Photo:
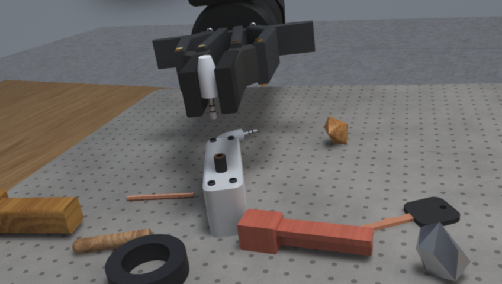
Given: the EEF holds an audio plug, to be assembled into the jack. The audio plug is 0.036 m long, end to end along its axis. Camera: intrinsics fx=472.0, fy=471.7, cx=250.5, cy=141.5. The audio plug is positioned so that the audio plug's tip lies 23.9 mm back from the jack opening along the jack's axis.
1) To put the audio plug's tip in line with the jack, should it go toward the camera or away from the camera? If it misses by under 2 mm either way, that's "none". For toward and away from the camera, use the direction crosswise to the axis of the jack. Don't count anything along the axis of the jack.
none

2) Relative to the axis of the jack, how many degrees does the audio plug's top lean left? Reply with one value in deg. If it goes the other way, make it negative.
0

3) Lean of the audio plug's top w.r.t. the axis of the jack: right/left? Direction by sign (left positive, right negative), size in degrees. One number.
0

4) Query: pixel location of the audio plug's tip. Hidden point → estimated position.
(213, 118)

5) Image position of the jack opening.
(219, 155)

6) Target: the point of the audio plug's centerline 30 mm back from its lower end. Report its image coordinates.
(206, 68)

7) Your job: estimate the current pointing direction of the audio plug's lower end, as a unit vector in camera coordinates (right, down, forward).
[0.10, 0.91, 0.40]

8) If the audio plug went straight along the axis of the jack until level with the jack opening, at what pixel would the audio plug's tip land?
(219, 155)

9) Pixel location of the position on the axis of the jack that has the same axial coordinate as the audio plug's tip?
(213, 118)

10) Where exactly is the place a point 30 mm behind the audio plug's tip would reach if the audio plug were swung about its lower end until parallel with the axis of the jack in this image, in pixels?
(206, 68)

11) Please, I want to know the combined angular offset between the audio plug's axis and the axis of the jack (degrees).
0°
